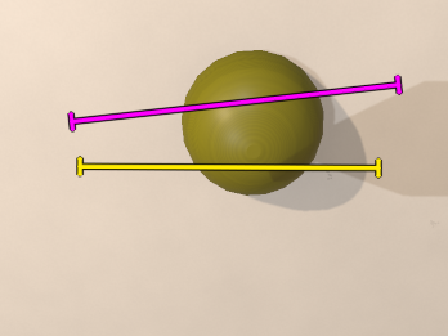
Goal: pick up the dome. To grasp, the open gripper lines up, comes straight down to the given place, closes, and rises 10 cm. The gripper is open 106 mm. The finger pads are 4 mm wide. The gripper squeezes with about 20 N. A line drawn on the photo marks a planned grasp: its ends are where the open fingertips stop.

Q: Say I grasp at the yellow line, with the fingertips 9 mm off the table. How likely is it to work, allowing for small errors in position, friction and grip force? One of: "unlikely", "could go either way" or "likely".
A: unlikely
